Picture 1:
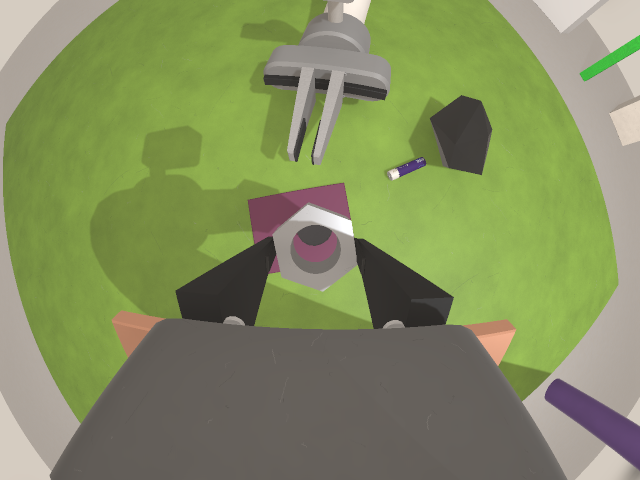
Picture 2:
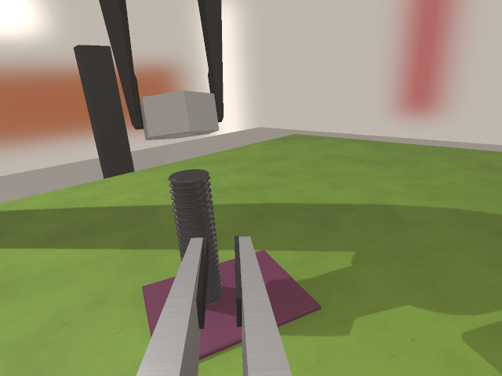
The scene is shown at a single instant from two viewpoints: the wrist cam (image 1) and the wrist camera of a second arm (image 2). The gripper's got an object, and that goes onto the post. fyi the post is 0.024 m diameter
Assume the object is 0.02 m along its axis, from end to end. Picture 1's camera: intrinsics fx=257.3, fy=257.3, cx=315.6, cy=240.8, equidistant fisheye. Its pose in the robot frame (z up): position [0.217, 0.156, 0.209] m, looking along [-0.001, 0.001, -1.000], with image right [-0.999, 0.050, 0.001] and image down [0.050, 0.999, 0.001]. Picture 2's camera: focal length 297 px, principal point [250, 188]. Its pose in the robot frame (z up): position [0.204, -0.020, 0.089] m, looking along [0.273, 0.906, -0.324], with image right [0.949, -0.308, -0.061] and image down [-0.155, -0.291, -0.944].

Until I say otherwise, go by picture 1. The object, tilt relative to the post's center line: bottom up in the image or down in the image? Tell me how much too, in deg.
Up, 12°
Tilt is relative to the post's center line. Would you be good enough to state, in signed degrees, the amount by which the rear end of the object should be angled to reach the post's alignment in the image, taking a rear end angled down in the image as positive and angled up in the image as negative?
-12°
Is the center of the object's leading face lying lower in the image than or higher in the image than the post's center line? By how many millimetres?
Lower, 8.8 mm
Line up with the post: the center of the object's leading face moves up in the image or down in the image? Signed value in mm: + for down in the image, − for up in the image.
-8.8
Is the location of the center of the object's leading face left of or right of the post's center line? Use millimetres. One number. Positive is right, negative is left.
0.7
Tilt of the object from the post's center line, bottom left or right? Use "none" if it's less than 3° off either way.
none
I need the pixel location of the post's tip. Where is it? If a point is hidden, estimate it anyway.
[314, 227]
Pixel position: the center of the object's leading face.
[315, 241]
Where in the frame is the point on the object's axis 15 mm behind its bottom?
[315, 247]
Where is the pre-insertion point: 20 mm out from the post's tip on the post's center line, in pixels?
[313, 225]
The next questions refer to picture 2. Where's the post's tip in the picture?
[188, 174]
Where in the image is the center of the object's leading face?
[181, 135]
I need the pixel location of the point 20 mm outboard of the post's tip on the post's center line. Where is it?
[184, 139]
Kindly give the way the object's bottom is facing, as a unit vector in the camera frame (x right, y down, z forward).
[0.13, 0.98, 0.13]
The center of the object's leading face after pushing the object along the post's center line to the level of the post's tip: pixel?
[186, 170]
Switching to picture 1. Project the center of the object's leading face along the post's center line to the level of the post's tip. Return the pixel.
[315, 241]
